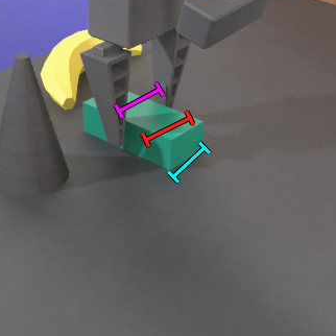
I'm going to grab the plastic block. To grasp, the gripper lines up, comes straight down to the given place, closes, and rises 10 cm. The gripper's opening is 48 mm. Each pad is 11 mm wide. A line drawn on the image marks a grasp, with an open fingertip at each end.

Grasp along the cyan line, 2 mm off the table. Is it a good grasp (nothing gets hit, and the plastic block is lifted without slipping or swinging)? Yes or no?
No
